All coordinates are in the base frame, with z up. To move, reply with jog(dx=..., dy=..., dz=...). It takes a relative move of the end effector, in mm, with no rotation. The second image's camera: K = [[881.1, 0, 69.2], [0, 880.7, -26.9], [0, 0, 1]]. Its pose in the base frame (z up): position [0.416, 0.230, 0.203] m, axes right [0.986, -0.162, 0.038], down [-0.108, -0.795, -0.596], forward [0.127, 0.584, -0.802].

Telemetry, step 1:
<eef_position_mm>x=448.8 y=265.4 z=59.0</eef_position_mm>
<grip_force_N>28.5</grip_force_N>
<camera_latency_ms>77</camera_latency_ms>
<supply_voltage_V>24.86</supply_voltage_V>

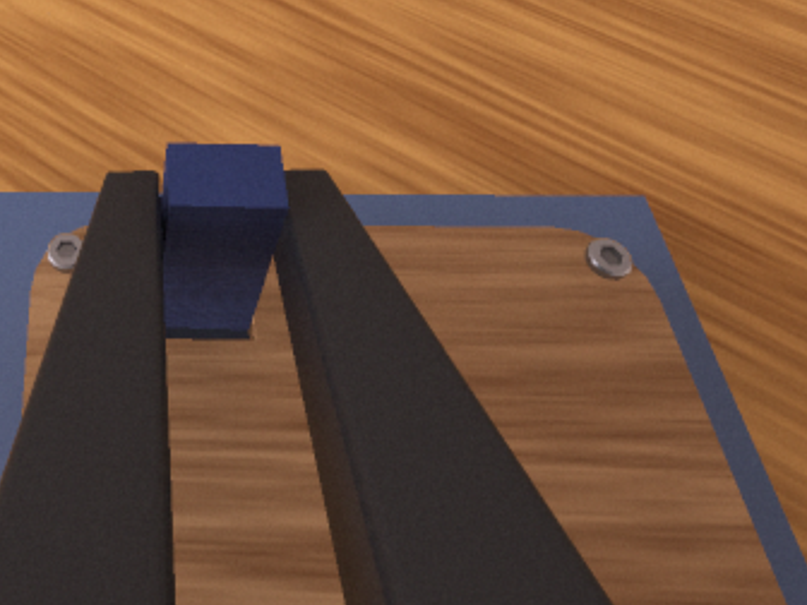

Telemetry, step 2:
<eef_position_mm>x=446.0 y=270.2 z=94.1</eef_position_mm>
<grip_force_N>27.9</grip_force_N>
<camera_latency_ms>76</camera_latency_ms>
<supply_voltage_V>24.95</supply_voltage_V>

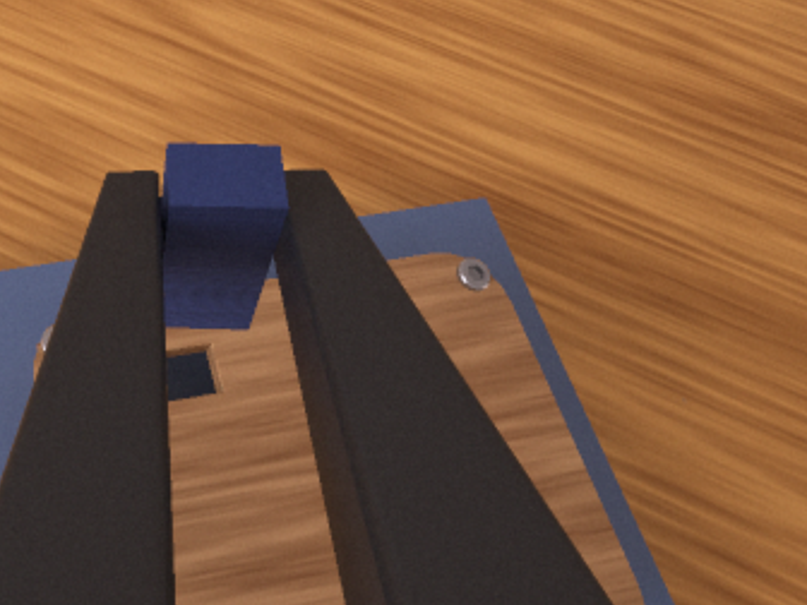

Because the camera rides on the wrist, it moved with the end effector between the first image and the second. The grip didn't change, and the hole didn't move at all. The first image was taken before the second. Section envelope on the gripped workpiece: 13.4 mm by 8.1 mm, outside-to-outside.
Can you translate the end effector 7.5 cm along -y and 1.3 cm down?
jog(dx=0.0, dy=-75.0, dz=-13.0)

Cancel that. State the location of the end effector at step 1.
x=448.8 y=265.4 z=59.0
